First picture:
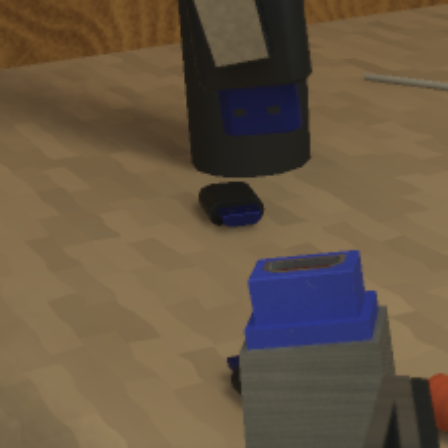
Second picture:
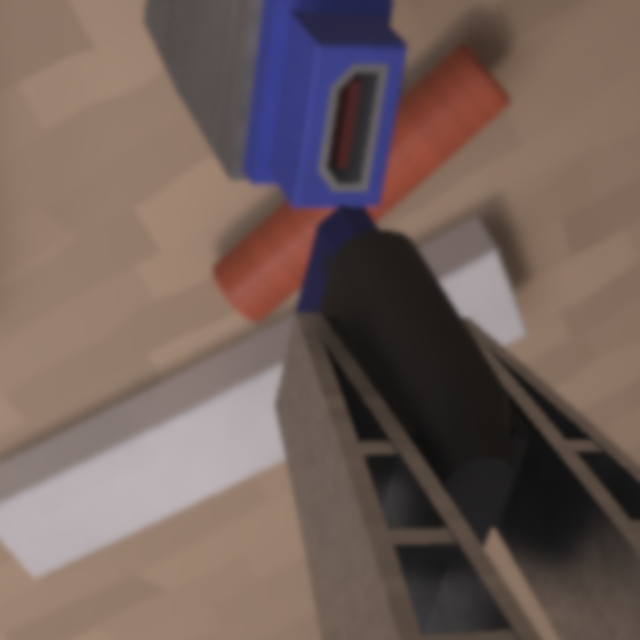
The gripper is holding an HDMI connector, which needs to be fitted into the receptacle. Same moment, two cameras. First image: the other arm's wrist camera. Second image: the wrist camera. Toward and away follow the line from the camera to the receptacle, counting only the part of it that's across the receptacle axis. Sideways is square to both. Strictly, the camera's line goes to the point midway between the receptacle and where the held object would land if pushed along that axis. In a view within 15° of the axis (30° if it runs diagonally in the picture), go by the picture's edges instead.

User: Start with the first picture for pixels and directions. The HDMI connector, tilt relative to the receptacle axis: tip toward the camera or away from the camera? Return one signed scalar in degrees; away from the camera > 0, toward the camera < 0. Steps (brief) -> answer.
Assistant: If it were straight, the HDMI connector would be seen about 76° from end-on
It's seen about 75° from end-on
Its rear end leans 76 - 75 = 1° toward the camera, so its tip points away from the camera
So: 1
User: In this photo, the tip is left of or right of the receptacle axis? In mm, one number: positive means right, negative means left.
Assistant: -3.5
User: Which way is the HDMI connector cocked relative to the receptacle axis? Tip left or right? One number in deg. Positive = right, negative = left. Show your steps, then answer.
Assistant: Tip at (262, 131)
10 mm back along its center line: (255, 76)
If it were straight, that would be at (253, 75)
The difference has a component of 1.4 px right
At about 5.7 px/mm, that's 1.4 / 5.7 = 0.2 mm
Its rear end leans asin(0.2 / 10) = 1° that way, so its tip points left
So: -1
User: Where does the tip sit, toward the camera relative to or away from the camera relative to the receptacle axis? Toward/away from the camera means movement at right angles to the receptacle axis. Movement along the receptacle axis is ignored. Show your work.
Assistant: The first picture: tip at (262, 131), receptacle at (303, 264)
The second picture: tip at (326, 267), receptacle at (351, 129)
Let g be the gap along the axis, d the offset away from the first picture's camera, and s the offset to the right in the first picture
s ≈ -3.5 mm
In the first picture it looks 24.7 mm out along the axis: 0.94 g + 0.34 d = 24.7
In the second picture it looks -10.1 mm across the axis (right is positive): 0.85 d - 0.53 s = -10.1
Solving: g = 31.4 mm, d = -14.1 mm
So: Toward
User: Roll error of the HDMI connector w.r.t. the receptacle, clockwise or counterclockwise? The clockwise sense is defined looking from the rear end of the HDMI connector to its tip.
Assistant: Clockwise
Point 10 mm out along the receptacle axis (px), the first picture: (296, 216)
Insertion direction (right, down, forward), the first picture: [0.16, 0.90, 0.41]
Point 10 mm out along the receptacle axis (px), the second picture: (382, 168)
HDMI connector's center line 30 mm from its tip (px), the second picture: (433, 471)
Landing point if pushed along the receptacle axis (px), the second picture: (236, 124)
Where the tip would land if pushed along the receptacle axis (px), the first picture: (289, 292)
